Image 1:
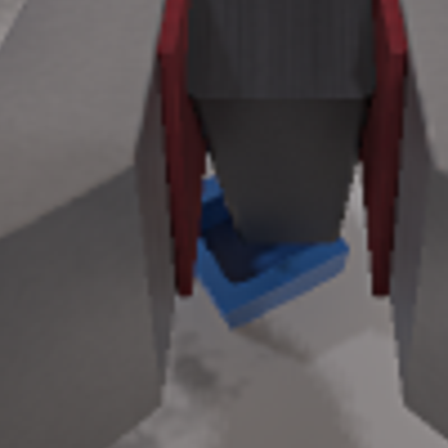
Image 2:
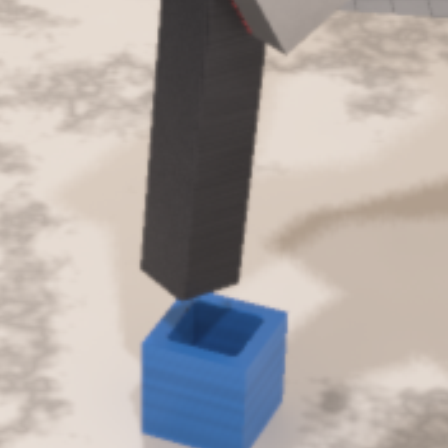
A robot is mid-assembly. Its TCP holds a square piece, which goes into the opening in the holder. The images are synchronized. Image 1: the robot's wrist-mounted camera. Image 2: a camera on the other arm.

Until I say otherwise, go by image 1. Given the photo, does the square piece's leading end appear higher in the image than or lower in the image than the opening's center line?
higher

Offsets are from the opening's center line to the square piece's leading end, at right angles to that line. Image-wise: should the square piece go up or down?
Down

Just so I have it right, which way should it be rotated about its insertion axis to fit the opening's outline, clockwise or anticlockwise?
Anticlockwise

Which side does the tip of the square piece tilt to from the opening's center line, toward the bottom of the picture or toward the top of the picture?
up

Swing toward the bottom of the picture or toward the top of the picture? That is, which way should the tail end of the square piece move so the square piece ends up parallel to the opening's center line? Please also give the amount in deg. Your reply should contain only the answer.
up, 4°

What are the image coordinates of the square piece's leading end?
[288, 199]

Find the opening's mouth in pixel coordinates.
[251, 227]

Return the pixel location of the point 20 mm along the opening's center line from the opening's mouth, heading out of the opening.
[246, 189]

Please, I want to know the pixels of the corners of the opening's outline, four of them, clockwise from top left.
[184, 211], [268, 170], [318, 242], [233, 286]

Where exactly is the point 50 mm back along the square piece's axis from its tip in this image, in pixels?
[283, 85]

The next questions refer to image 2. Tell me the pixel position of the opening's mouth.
[215, 327]

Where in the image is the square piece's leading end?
[189, 275]

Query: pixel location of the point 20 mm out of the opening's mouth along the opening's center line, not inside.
[219, 217]

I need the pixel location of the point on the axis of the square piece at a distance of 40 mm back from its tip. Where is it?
[212, 34]

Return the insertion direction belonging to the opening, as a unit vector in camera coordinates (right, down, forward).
[0.02, 0.77, 0.63]

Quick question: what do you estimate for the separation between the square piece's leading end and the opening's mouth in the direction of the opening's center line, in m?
0.0080 m

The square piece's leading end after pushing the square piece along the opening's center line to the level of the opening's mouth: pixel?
[188, 317]

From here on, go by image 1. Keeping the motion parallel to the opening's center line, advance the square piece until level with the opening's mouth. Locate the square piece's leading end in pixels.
[288, 214]

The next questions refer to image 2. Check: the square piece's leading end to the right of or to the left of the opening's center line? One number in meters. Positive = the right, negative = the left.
-0.0043

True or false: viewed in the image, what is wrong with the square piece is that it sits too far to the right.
False
